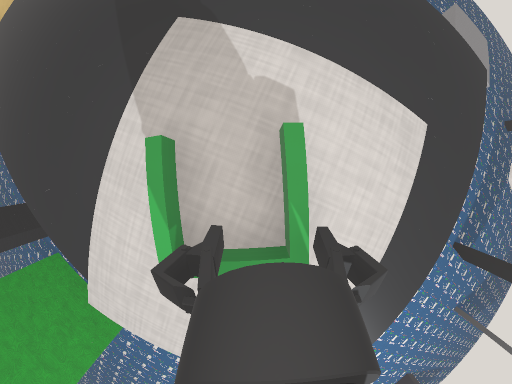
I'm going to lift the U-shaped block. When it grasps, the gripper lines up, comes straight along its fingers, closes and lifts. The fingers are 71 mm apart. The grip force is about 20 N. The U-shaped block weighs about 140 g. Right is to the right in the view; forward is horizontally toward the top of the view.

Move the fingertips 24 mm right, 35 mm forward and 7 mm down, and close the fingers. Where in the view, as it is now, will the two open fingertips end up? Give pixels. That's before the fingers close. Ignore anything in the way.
(255, 190) and (342, 192)

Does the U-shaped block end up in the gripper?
Yes.
